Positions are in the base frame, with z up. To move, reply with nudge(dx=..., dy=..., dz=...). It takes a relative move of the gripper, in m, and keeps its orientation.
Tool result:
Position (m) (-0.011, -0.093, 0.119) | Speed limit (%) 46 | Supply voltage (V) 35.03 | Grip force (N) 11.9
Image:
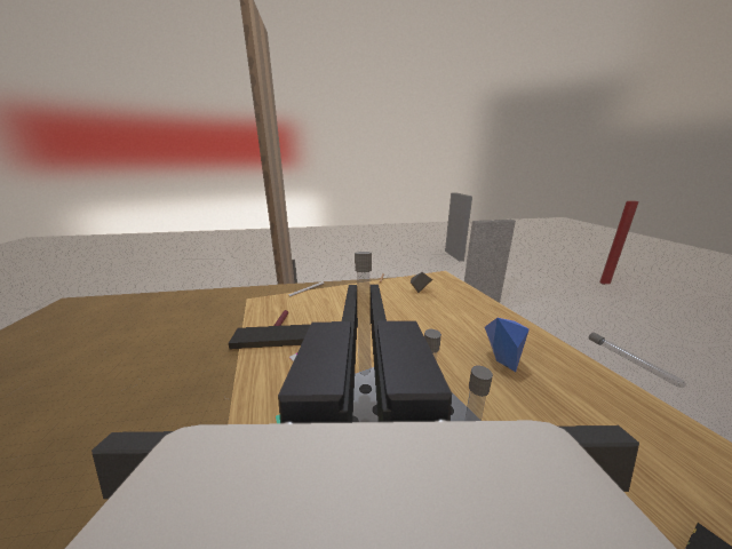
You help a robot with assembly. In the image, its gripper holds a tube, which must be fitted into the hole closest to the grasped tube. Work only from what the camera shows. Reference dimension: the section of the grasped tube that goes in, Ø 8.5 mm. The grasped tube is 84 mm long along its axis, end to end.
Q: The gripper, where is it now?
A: (-0.011, -0.093, 0.119)

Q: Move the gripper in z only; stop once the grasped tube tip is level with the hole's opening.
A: nudge(dx=0.000, dy=0.000, dz=-0.016)

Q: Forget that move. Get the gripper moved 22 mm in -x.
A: nudge(dx=-0.022, dy=0.000, dz=0.000)
